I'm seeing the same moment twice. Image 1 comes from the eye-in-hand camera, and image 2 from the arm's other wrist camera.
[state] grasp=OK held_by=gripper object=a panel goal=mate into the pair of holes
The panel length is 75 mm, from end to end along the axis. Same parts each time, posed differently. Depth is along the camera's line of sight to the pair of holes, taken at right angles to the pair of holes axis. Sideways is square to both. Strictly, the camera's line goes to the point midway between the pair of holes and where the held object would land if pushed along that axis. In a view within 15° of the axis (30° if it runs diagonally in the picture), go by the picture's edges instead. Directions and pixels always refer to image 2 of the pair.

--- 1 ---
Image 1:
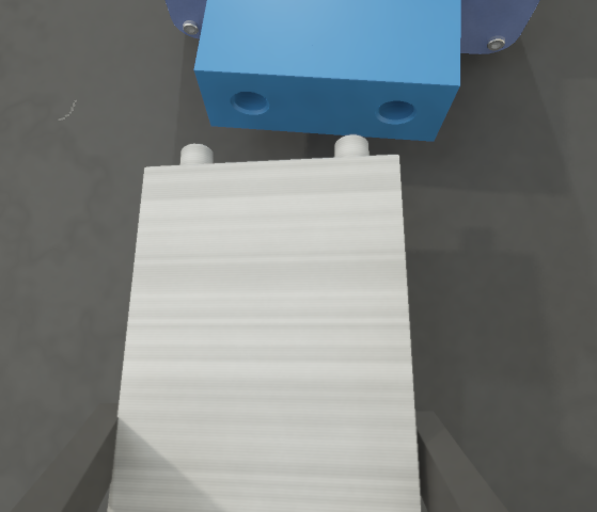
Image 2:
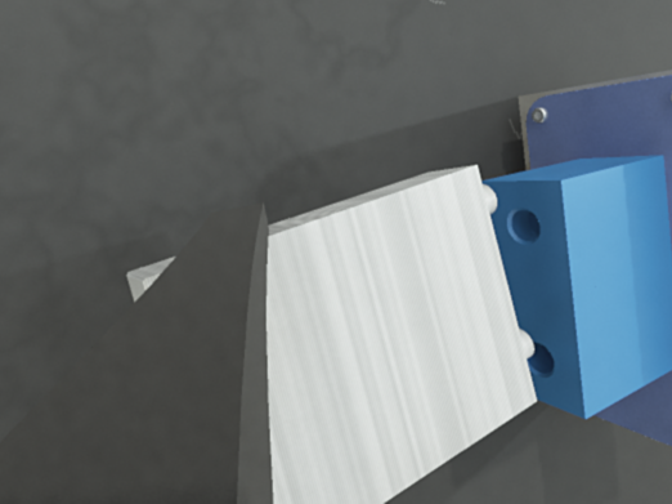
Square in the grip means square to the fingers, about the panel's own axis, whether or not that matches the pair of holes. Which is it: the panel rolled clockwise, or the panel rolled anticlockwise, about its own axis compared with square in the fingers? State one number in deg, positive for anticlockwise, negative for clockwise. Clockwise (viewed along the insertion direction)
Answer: 8.5
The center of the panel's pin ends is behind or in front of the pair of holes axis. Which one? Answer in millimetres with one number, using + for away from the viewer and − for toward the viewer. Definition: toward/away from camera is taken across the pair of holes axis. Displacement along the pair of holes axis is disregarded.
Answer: -7.9
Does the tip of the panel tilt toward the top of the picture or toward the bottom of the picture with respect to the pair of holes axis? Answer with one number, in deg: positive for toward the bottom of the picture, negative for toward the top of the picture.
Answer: -4.9
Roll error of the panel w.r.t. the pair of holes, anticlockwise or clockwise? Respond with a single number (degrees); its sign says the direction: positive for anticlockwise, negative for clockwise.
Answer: 4.8
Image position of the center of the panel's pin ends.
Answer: (503, 270)
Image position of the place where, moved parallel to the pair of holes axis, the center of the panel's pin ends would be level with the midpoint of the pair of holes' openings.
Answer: (543, 257)
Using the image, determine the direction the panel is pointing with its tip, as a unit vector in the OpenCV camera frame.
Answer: [0.86, -0.26, 0.43]

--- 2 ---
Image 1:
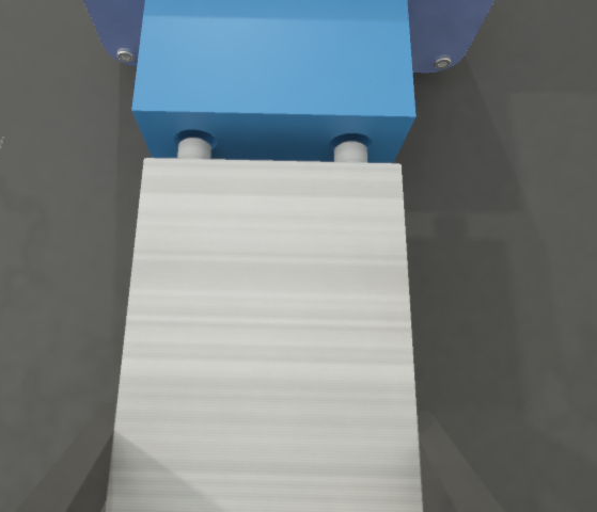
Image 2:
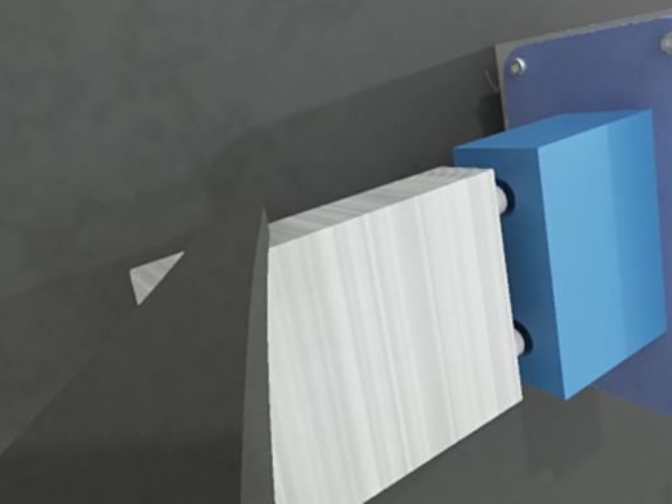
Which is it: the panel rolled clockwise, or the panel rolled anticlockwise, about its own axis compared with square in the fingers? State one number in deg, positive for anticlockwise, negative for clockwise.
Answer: 0.0
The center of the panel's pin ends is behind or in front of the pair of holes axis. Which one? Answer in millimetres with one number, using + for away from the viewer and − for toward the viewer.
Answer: 0.0
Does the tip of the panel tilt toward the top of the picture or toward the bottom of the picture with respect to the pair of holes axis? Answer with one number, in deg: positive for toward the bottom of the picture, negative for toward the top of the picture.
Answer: 0.0
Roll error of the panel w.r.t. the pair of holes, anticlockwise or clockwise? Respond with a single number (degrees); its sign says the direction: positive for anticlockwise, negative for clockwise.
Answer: 0.0
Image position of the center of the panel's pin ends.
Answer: (503, 270)
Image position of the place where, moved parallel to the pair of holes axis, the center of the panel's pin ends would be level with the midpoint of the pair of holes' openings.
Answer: (506, 269)
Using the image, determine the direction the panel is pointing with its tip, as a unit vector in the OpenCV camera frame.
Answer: [0.86, -0.26, 0.43]
